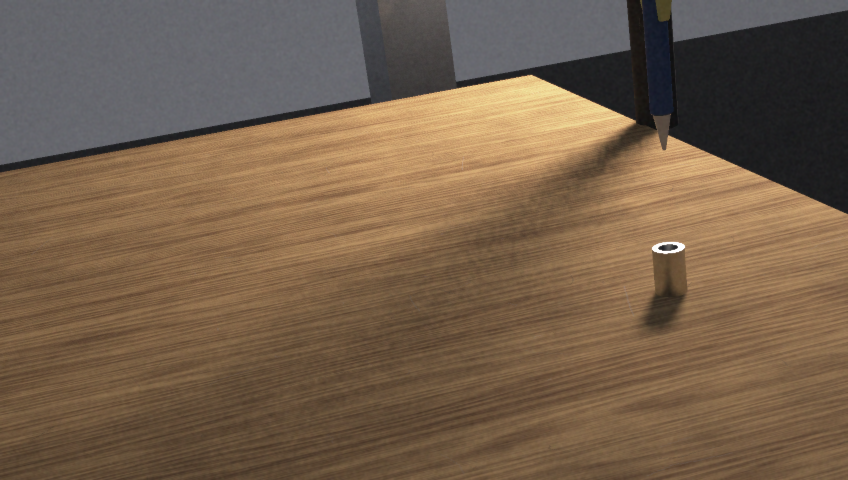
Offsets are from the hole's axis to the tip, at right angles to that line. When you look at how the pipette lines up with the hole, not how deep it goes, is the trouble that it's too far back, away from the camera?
Yes
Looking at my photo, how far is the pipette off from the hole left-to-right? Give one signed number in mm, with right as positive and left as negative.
+2 mm
